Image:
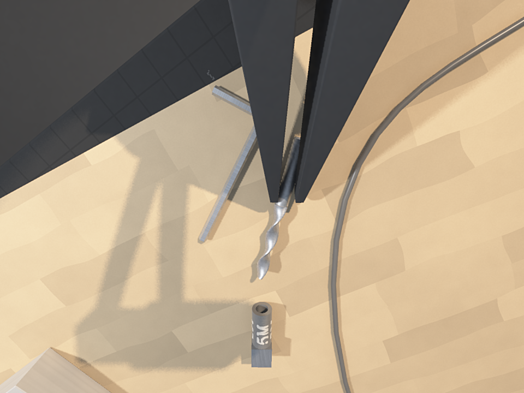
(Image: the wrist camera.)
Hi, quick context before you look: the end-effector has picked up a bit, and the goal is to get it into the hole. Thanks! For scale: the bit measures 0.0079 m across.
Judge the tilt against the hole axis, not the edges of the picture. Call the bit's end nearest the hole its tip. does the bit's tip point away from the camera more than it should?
no
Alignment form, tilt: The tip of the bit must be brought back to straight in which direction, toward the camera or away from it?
The tip must be brought back 2° away from the camera.
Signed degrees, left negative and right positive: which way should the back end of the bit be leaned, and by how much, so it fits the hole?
-14°
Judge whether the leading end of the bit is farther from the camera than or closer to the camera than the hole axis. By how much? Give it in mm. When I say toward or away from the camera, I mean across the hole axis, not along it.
0.2 mm closer
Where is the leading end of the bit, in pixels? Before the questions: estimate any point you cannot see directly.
(259, 275)
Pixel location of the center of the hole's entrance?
(262, 308)
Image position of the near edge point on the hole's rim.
(261, 313)
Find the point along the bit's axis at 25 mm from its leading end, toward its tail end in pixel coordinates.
(270, 240)
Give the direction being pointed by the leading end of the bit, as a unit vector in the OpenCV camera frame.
[-0.26, 0.93, 0.28]
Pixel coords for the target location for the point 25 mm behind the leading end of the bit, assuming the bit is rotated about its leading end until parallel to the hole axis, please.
(260, 240)
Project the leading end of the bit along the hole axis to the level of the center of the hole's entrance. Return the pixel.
(259, 308)
